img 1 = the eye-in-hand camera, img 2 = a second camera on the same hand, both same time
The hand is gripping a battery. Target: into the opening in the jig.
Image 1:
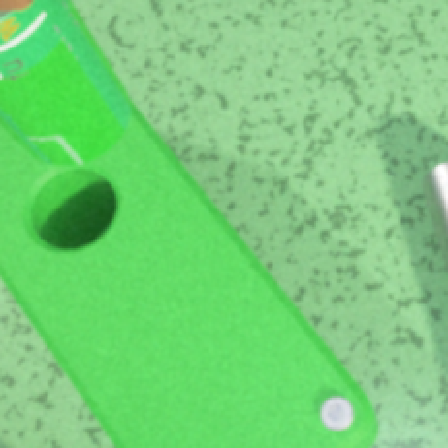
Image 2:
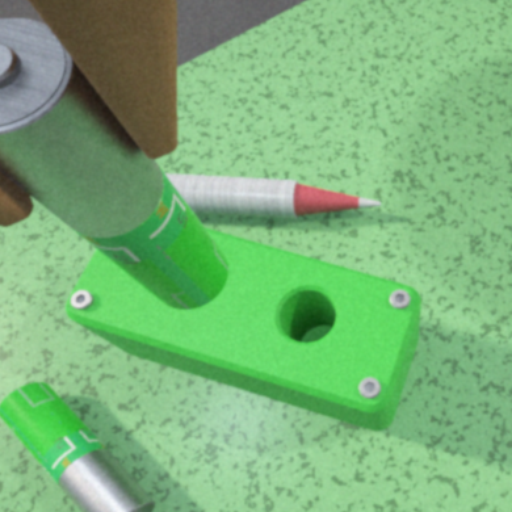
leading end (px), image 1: (74, 115)
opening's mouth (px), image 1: (71, 206)
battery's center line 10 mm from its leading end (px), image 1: (42, 74)
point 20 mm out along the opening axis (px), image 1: (19, 162)
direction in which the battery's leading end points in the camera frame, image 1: [-0.02, 0.37, 0.93]
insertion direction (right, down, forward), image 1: [-0.01, 0.34, 0.94]
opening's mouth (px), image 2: (307, 314)
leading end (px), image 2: (190, 274)
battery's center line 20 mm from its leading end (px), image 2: (140, 221)
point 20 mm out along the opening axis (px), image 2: (292, 282)
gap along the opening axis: 40 mm
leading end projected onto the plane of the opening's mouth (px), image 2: (249, 341)
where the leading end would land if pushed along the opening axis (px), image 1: (163, 216)
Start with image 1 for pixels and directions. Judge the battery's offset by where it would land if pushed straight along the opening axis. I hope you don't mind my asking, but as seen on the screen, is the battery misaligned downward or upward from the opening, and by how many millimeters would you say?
Downward, 2 mm
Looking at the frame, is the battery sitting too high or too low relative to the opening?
Too low
